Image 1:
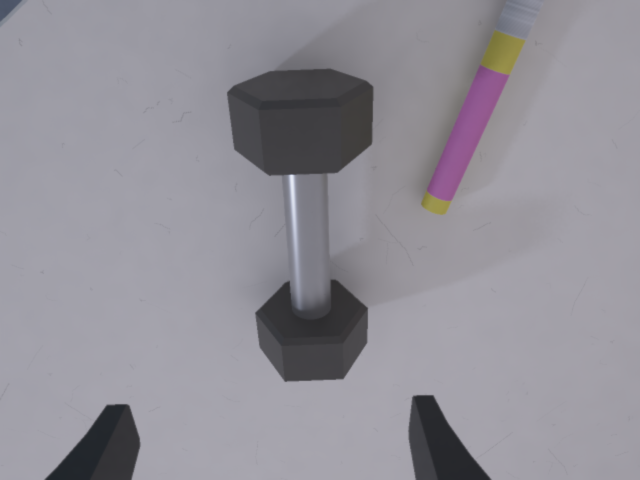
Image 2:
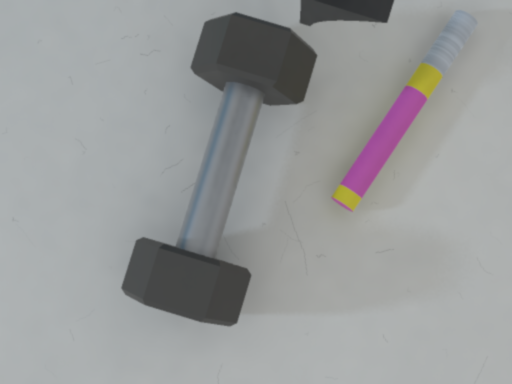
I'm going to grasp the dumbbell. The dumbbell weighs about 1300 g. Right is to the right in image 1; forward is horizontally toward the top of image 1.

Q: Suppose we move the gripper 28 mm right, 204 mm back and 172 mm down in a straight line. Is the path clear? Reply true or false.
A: true
